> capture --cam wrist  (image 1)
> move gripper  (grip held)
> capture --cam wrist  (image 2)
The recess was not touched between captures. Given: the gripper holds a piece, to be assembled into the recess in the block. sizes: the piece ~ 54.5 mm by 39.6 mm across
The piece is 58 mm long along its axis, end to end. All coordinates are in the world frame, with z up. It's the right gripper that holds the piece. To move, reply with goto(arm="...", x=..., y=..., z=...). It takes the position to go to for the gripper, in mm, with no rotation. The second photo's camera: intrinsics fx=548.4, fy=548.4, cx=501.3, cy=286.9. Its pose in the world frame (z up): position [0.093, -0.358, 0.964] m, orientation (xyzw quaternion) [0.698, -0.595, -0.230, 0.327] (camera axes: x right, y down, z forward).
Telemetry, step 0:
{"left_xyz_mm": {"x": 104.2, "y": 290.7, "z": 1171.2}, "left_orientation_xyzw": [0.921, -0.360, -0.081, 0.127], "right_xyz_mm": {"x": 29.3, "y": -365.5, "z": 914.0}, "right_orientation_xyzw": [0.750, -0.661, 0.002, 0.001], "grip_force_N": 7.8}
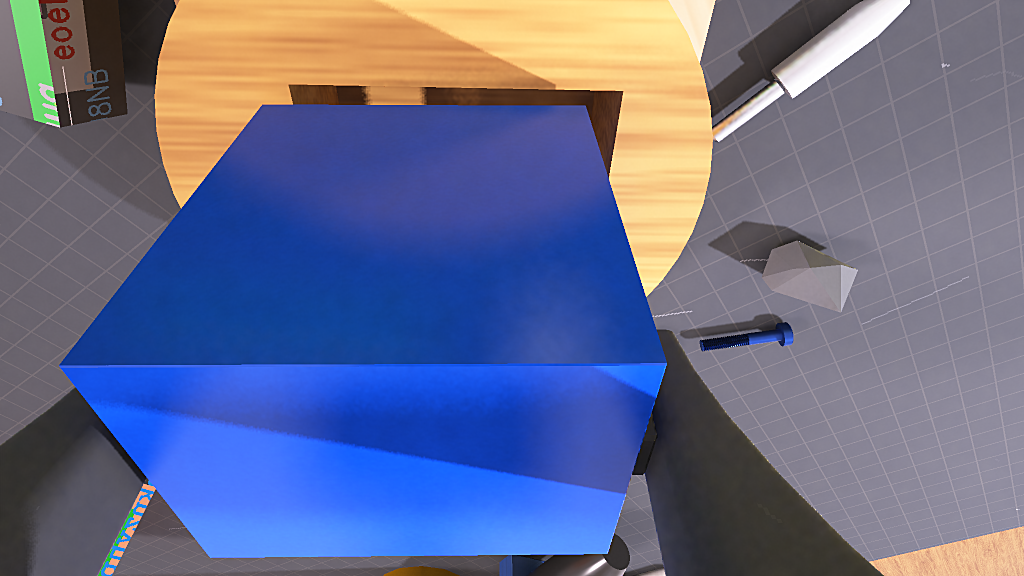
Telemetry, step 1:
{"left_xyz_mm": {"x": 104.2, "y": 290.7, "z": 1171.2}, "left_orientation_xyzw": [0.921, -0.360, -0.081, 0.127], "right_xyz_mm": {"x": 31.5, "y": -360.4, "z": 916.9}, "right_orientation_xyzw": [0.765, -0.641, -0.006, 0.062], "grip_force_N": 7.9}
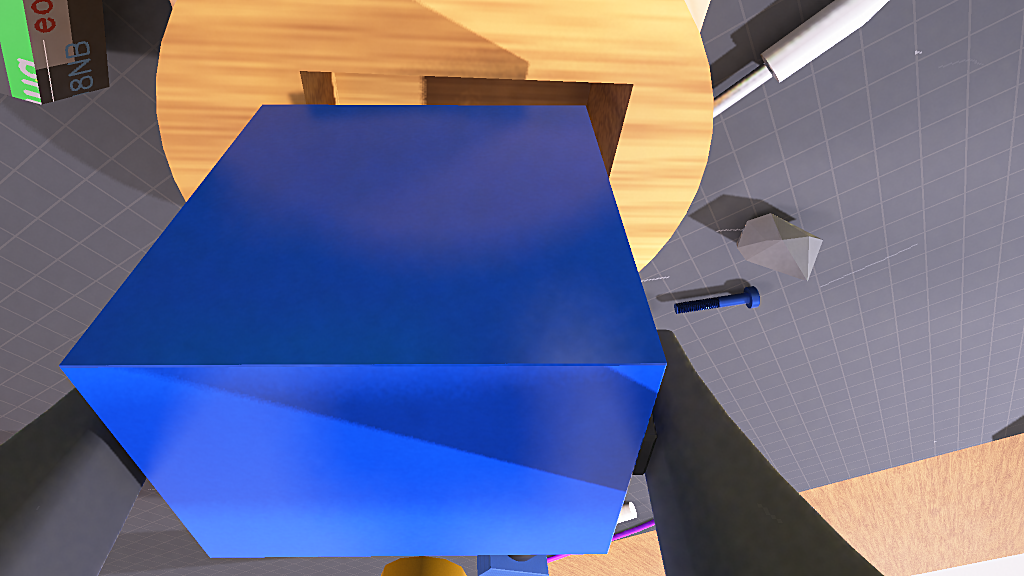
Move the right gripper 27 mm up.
goto(arm="right", x=31.5, y=-360.4, z=943.9)

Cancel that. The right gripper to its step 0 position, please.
goto(arm="right", x=29.3, y=-365.5, z=914.0)
